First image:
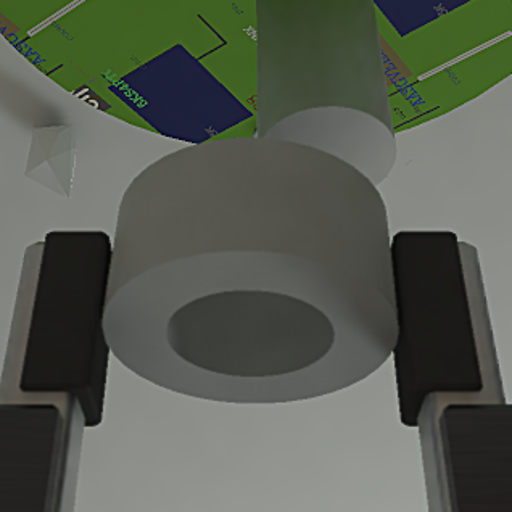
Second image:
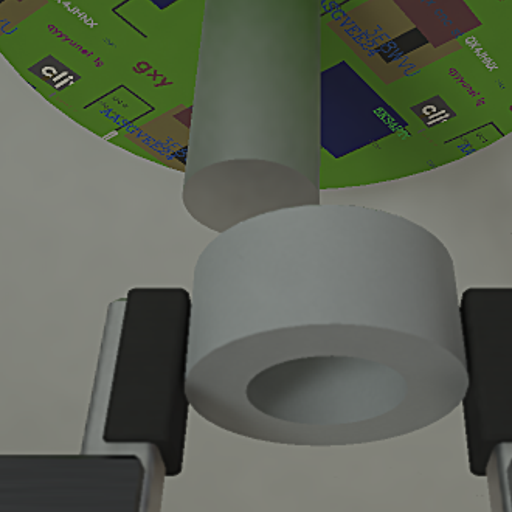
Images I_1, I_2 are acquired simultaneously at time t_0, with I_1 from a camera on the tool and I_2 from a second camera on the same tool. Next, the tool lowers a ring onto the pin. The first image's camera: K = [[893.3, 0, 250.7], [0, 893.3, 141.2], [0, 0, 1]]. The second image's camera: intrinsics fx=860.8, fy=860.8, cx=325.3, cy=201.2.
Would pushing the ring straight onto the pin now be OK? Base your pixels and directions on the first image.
No. Move the ring 1.3 cm right and 0.1 cm farther from the camera. Then slide it straight on.
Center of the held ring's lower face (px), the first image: (252,226)
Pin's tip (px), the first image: (326,156)
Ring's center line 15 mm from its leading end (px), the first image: (250,308)
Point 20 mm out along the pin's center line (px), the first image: (334,251)
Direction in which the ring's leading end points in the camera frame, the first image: [0.02, -0.74, 0.67]
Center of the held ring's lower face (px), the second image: (324,280)
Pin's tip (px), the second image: (251,201)
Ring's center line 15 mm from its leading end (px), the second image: (326,364)
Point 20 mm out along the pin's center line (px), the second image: (245,303)
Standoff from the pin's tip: 1.6 cm
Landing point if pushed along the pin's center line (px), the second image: (324,202)
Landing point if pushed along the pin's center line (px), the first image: (252,154)
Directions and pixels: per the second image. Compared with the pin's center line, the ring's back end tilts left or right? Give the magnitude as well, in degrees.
Right, 1°
